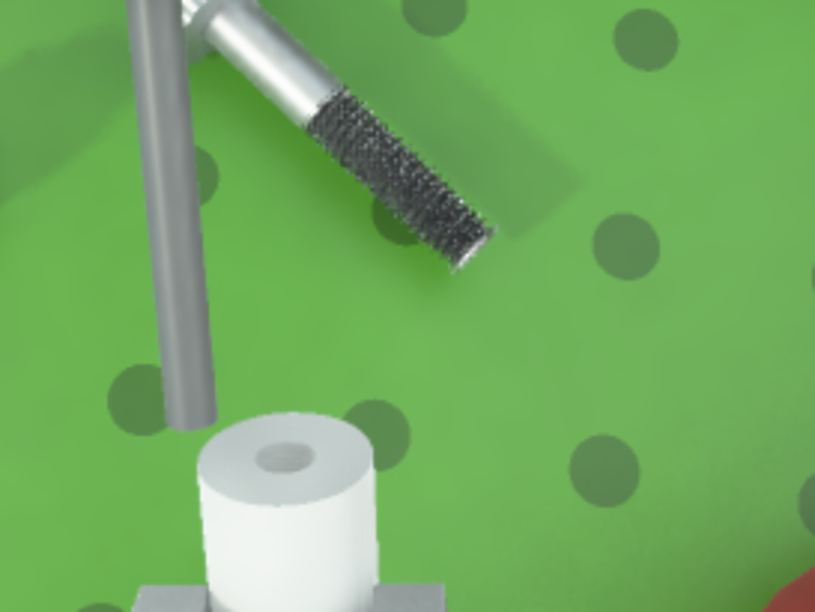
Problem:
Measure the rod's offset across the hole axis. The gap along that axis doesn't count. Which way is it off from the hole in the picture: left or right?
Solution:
Left
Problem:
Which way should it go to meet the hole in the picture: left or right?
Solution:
Right
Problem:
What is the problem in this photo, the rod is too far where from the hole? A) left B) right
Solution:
A
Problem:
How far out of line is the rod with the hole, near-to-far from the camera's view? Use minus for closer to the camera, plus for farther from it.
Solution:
+1.4 mm
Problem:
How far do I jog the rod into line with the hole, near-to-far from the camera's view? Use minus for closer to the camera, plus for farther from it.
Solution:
-1.4 mm
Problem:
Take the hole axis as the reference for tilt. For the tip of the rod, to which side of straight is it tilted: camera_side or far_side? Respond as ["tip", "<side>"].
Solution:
["tip", "camera_side"]
